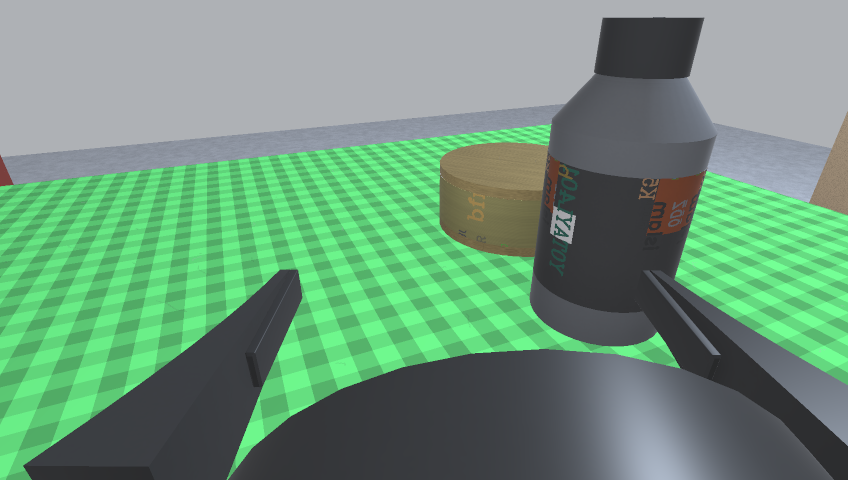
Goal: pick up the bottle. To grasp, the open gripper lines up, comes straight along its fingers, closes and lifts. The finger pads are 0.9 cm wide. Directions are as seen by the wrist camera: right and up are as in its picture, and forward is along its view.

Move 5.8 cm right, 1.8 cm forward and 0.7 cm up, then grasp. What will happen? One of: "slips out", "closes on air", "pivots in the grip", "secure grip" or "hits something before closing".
closes on air
